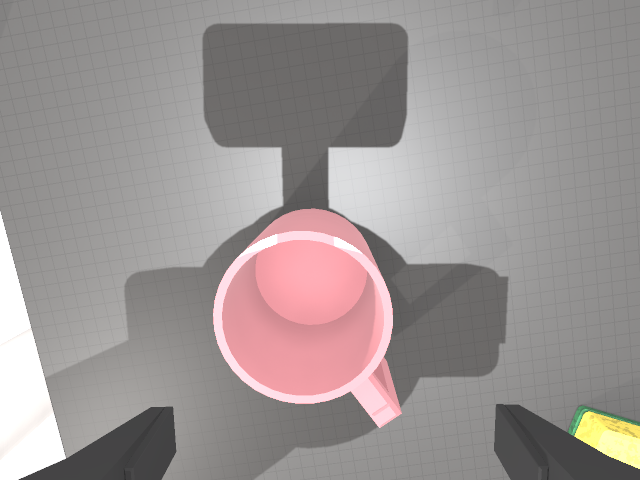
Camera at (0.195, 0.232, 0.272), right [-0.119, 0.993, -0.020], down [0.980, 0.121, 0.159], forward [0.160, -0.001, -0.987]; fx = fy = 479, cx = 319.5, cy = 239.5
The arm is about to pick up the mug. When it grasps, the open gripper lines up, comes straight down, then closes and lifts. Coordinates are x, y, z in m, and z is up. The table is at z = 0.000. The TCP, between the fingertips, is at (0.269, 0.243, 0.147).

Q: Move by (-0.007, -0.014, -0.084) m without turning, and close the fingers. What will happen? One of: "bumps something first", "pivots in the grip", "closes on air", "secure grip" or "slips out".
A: secure grip

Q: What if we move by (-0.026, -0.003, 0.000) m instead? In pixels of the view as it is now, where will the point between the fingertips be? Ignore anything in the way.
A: (335, 338)

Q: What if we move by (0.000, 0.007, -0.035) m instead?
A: (352, 376)

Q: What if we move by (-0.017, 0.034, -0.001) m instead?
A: (464, 383)

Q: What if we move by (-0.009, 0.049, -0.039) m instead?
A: (472, 361)

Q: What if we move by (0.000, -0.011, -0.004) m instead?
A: (295, 416)

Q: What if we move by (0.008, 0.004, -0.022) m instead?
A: (341, 415)
